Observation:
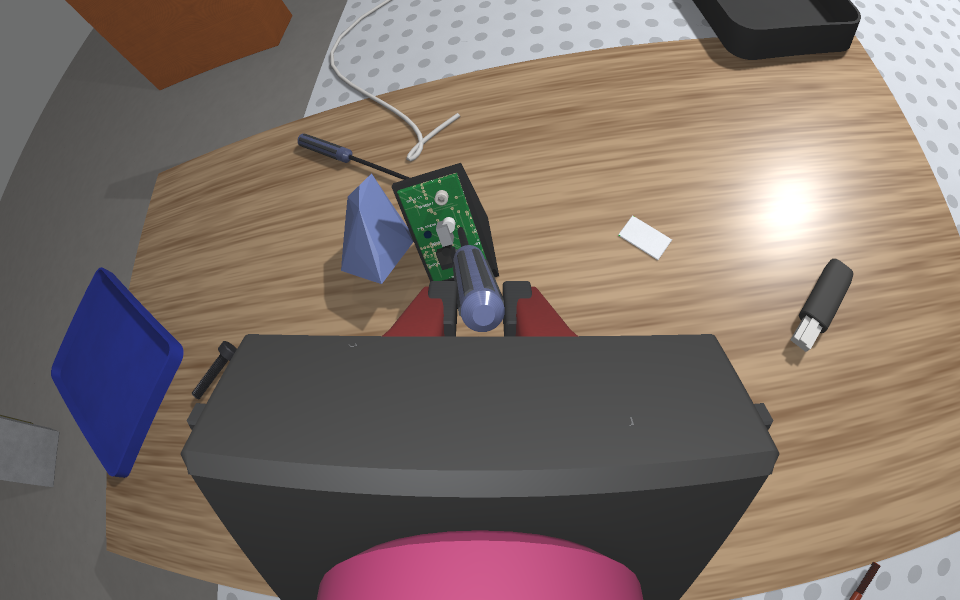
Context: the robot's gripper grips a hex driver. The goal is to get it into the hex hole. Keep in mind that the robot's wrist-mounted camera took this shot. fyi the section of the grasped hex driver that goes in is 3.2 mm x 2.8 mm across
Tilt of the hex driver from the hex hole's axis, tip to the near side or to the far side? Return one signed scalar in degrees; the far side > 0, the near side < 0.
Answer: 17

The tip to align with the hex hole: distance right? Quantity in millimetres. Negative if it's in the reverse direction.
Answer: -12.0

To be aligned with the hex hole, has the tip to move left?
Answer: yes

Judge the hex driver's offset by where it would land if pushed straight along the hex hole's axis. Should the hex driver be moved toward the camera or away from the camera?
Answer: toward the camera

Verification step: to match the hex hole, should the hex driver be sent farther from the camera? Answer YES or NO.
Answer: NO

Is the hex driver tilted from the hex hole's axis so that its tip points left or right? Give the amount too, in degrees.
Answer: 3° left

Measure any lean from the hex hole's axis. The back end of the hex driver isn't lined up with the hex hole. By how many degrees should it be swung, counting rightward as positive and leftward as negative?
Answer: -3°

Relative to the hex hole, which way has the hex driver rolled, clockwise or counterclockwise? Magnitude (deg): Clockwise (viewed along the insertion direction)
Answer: Unclear from this view: probably between 41° clockwise and 1° clockwise. A closer look or another angle would help.
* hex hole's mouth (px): [441, 199]
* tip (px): [460, 230]
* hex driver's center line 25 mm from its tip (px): [463, 239]
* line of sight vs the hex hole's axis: 22°
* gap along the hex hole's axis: 22.6 mm
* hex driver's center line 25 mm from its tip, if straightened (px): [457, 255]
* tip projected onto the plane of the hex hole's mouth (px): [462, 211]
